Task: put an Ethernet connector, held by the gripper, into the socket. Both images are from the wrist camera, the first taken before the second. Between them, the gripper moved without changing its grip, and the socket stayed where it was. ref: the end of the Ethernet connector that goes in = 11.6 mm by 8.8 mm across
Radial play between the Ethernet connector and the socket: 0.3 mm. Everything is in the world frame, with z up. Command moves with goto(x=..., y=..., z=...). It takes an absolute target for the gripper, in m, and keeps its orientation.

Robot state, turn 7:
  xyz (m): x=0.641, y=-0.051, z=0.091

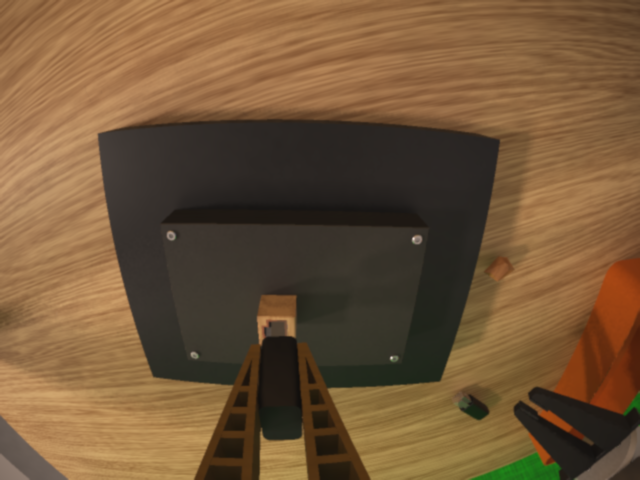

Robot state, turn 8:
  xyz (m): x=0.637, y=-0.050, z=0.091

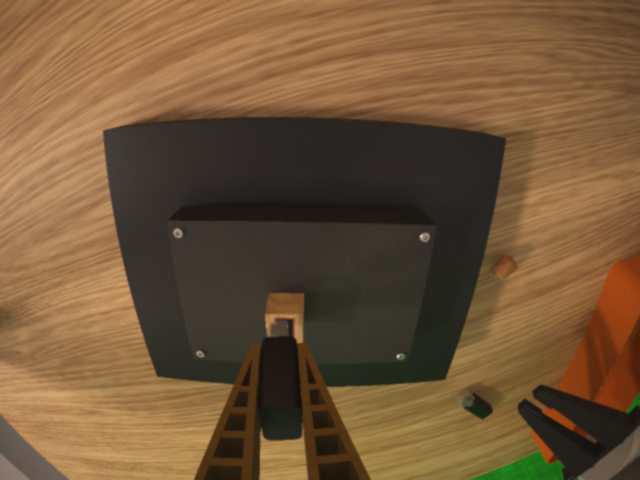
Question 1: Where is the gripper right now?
x=0.637, y=-0.050, z=0.091

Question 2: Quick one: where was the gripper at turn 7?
x=0.641, y=-0.051, z=0.091
